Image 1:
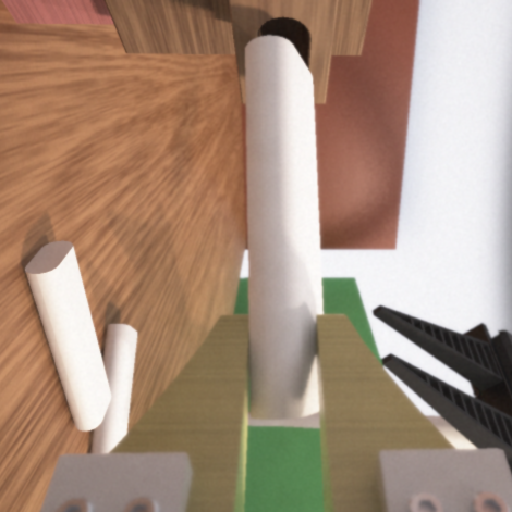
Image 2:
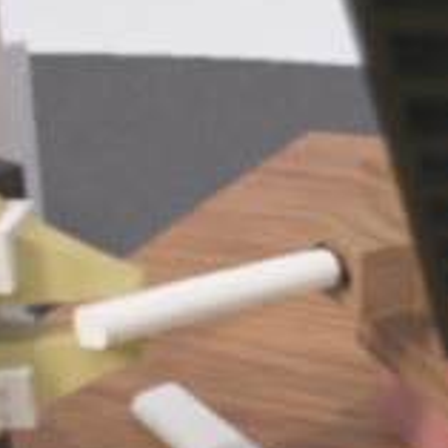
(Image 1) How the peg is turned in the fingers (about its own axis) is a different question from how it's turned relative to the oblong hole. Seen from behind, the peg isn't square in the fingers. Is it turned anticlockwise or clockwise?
anticlockwise
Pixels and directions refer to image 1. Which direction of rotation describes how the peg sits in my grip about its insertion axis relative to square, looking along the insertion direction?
Counterclockwise
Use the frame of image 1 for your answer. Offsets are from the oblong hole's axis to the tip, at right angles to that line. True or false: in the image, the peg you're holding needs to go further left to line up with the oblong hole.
False
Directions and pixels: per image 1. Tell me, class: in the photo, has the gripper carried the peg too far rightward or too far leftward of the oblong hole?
It has carried it too far leftward.
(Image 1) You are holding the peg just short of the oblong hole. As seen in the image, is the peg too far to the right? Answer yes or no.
No
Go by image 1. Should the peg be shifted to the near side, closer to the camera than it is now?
No
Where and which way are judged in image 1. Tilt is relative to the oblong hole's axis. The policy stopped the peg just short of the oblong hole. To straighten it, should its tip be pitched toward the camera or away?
Its tip should be pitched away from the camera.
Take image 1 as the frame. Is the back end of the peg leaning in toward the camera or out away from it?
away
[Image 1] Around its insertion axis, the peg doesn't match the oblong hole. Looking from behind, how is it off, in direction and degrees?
Counter-clockwise by 22.1°
